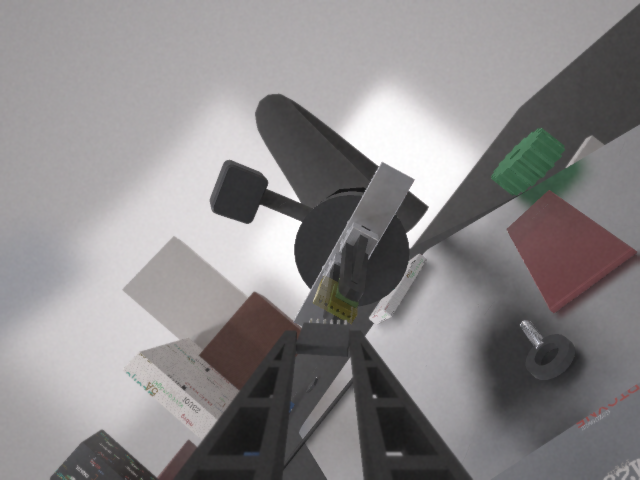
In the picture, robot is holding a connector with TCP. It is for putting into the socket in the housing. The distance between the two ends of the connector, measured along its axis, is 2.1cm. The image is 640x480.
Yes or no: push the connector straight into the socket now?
No. Roll the connector 28° clockwise, as seen from its back end. Shift the connector 1.5 mm to the right and 0.9 mm toward the viewer. Then slide it straight in.

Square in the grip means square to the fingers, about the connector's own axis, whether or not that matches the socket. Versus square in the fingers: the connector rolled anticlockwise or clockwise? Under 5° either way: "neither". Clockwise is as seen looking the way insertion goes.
neither

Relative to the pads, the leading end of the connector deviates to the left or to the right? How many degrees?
6° right
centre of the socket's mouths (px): (334, 309)
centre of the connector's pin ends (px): (328, 320)
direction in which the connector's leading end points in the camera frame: [0.11, -0.22, 0.97]
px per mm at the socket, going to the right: 2.6
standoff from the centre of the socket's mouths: 8.8 mm
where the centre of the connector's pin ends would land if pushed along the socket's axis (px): (330, 310)
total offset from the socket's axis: 1.7 mm
